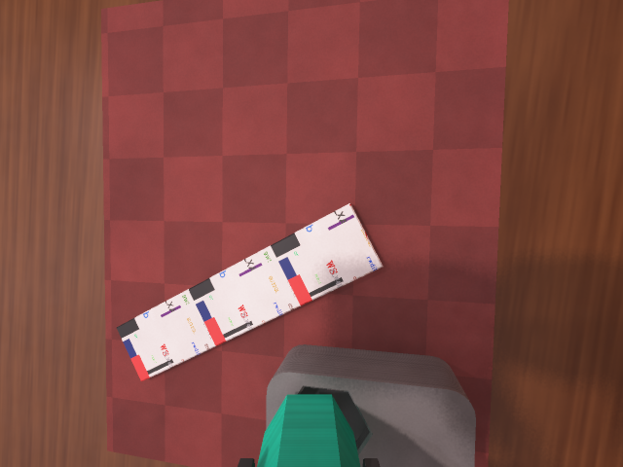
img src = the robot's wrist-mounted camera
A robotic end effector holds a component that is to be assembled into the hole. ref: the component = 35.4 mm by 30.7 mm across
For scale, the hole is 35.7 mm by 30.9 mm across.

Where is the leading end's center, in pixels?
[309, 432]

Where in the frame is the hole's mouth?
[325, 427]

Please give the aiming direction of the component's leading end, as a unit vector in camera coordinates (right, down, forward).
[-0.01, -0.04, 1.00]

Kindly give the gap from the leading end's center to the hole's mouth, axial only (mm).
3.6 mm

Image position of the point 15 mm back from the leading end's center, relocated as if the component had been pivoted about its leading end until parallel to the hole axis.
[300, 462]

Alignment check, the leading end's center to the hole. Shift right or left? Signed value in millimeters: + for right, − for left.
+5.7

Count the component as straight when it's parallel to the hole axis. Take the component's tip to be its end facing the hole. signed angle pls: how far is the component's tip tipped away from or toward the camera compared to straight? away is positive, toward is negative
+3°

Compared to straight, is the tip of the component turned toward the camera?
No

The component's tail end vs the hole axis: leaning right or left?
right

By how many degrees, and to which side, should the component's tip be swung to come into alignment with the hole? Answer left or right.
11 degrees, right

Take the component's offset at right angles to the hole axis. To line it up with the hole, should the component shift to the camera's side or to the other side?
the camera's side

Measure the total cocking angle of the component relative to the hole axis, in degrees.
11 deg
